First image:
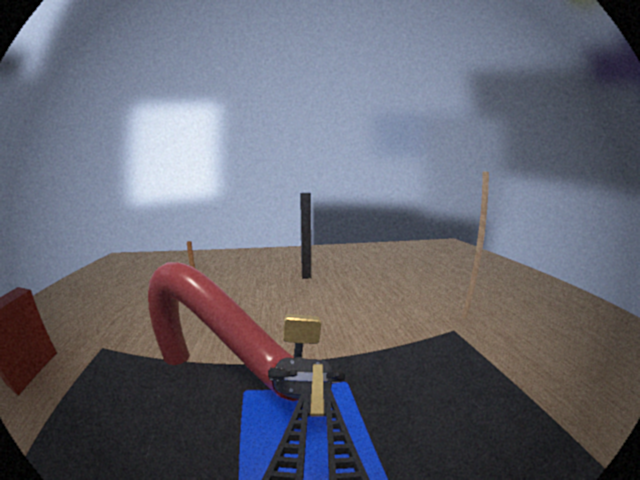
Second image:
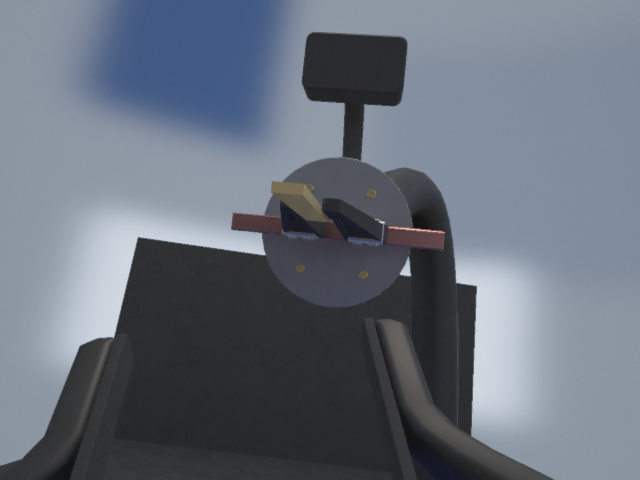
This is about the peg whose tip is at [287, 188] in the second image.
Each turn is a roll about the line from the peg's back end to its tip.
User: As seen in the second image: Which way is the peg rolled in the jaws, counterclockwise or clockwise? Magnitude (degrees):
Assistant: 0°

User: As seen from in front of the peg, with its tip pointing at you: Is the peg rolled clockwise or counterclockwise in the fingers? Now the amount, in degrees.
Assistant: 0°
